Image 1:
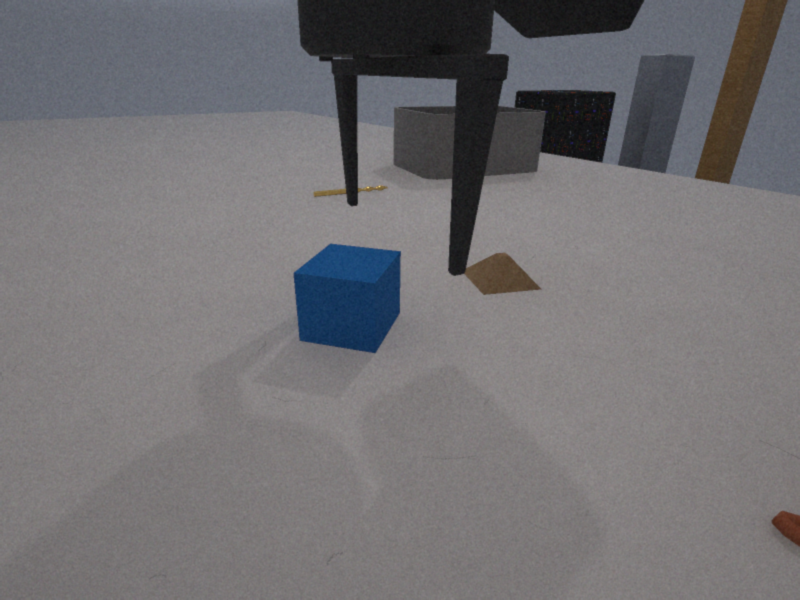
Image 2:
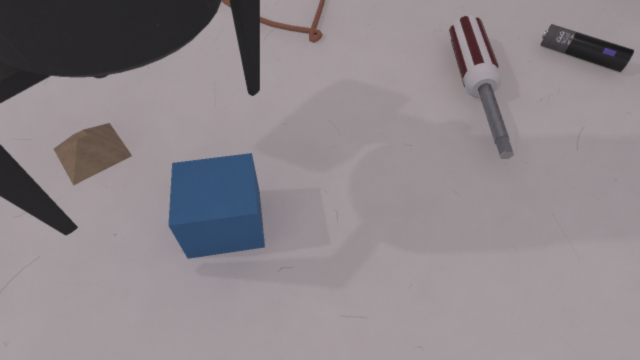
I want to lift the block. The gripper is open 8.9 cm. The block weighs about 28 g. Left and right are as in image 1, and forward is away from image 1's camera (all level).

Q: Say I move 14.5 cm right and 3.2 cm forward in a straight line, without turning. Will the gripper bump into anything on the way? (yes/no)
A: no
